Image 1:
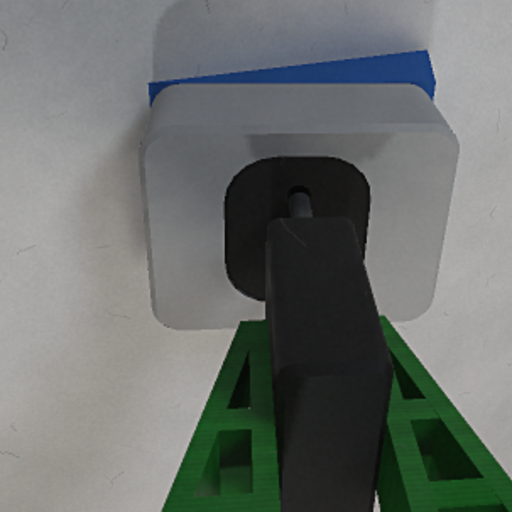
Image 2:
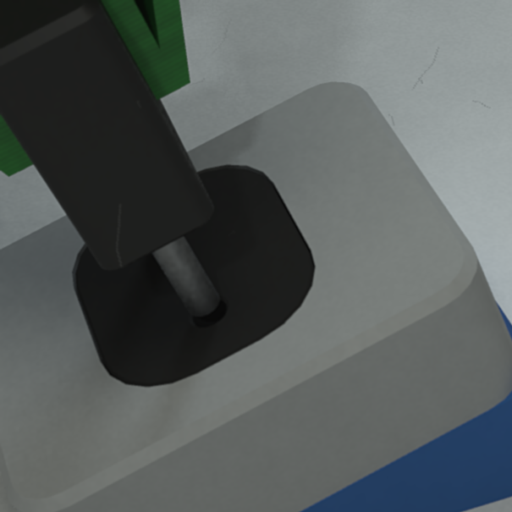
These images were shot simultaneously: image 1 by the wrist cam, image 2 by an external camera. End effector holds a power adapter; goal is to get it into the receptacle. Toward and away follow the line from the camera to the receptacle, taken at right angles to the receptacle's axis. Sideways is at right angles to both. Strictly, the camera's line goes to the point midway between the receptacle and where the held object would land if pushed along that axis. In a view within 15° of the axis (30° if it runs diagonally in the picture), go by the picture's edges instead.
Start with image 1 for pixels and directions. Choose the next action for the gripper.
It's lined up and straight, so push it straight in.
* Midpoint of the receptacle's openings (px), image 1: (296, 233)
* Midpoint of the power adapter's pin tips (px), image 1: (297, 237)
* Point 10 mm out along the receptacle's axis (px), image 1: (301, 264)
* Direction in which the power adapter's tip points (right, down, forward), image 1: [-0.08, -0.43, 0.90]
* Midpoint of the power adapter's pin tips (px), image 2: (186, 264)
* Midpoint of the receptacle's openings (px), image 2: (189, 269)
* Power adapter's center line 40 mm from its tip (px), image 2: (45, 30)
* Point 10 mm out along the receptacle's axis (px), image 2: (158, 216)
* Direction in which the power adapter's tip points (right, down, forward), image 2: [0.31, 0.65, 0.69]
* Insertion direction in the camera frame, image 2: [0.30, 0.65, 0.69]
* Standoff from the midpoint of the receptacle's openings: 0.0011 m
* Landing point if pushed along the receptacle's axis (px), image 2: (189, 270)
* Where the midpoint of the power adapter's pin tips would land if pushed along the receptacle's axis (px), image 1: (296, 234)

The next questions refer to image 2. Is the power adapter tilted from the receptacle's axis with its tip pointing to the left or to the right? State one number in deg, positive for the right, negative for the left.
0
